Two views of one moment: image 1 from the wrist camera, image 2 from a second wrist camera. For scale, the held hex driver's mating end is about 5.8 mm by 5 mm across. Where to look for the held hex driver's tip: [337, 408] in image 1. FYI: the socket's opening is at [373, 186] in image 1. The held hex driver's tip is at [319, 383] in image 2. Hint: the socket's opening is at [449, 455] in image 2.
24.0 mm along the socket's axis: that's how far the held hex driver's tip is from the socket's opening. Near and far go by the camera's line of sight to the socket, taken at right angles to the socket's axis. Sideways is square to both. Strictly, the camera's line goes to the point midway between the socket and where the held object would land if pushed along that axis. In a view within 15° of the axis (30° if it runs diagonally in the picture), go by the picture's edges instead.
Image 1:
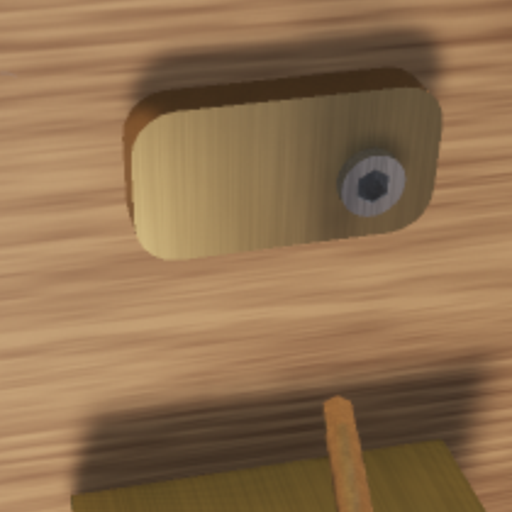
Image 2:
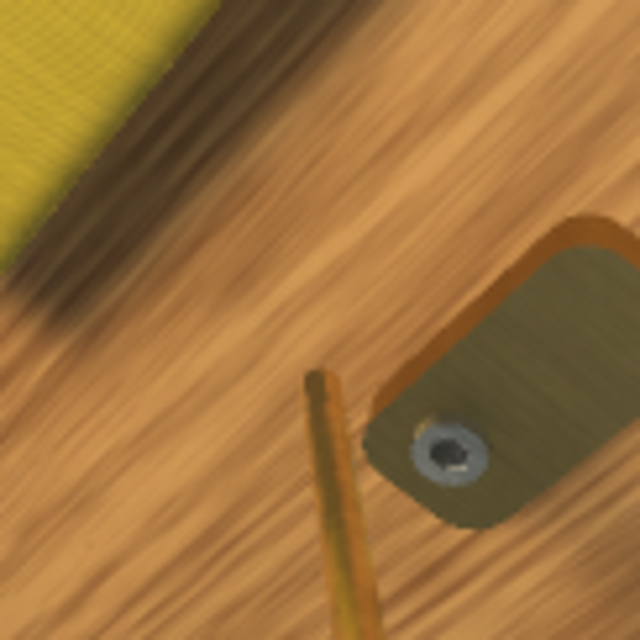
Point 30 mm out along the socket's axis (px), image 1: [435, 271]
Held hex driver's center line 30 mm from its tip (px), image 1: [353, 504]
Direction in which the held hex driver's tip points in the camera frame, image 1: [0.02, -0.52, 0.86]
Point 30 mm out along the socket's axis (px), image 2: [424, 585]
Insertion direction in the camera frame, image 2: [0.28, -0.59, 0.76]
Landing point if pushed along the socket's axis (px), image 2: [348, 289]
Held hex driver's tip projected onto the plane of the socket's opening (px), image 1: [299, 334]
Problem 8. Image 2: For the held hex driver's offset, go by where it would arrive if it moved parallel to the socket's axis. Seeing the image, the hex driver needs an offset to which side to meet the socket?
The right
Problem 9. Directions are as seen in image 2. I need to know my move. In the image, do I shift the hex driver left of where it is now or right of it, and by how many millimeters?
Right of it, 21 mm
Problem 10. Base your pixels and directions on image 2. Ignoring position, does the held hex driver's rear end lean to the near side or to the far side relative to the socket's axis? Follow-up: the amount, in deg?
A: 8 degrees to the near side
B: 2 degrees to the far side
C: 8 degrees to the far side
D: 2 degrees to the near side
A
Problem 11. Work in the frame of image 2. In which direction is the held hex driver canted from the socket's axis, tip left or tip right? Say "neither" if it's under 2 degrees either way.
Left
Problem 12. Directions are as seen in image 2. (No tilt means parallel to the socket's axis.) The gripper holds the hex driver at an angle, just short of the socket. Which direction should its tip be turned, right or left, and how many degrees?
Right, 14 degrees
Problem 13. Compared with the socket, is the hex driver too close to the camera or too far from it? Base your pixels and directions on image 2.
Too close
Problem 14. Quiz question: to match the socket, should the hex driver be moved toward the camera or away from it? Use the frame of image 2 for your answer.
Away from it
